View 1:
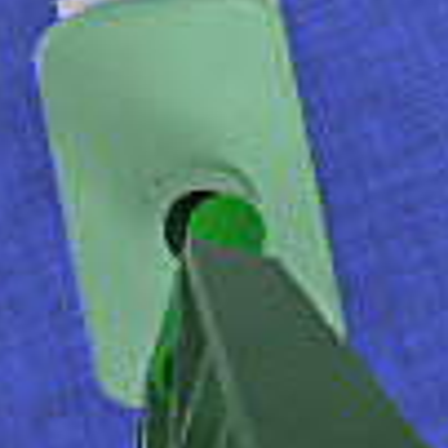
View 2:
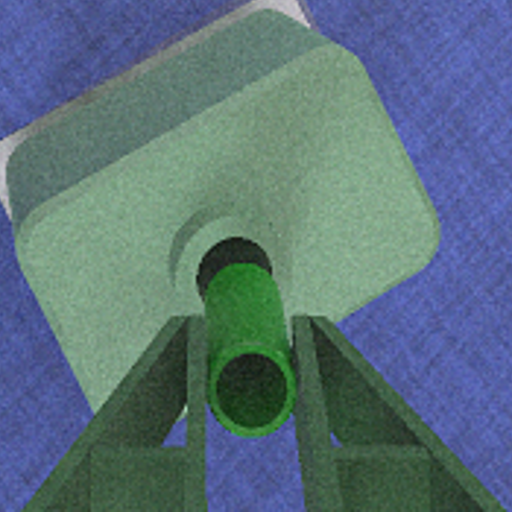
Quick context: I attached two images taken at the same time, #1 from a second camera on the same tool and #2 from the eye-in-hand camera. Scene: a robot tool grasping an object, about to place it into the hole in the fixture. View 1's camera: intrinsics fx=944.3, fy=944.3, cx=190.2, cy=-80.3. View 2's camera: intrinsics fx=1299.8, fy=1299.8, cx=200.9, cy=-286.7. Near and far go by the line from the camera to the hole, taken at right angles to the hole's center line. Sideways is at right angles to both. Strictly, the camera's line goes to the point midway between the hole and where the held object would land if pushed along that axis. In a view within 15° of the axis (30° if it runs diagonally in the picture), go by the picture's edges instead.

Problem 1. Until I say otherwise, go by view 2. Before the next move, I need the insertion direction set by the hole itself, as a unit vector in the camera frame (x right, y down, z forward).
[-0.19, 0.08, 0.98]
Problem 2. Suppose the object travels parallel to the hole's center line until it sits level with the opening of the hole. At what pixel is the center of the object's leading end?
[241, 299]
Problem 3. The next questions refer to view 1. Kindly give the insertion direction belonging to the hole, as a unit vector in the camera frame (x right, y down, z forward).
[0.03, 0.02, 1.00]
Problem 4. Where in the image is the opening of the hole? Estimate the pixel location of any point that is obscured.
[203, 229]
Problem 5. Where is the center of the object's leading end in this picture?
[226, 232]
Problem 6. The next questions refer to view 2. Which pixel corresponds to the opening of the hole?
[234, 277]
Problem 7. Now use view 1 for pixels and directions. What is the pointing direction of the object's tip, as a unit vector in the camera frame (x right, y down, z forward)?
[0.12, -0.15, 0.98]
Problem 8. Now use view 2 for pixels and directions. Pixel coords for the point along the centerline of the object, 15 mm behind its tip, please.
[248, 353]
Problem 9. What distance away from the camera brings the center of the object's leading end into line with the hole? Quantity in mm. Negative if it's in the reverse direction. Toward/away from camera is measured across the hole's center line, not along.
-2.4
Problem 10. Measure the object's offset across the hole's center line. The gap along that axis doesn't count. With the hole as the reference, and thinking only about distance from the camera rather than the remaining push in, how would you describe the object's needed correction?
Closer to the camera
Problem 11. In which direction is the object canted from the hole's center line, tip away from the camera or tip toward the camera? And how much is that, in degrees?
8° away
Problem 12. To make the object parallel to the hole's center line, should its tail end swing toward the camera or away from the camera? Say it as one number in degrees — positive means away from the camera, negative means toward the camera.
8
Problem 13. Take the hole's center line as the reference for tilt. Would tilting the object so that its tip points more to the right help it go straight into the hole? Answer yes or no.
no
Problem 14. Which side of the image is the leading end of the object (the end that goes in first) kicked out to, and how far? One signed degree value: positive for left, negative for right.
-8°
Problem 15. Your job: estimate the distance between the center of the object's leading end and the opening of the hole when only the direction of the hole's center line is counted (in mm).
0.9
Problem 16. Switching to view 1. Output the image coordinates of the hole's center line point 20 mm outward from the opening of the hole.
[200, 303]
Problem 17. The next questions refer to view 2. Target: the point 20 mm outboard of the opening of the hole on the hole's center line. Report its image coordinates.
[280, 352]
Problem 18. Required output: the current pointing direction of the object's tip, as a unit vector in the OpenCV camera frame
[0.00, 0.13, 0.99]
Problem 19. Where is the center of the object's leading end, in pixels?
[243, 302]
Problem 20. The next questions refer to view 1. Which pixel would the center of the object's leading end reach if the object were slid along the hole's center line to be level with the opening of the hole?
[226, 229]
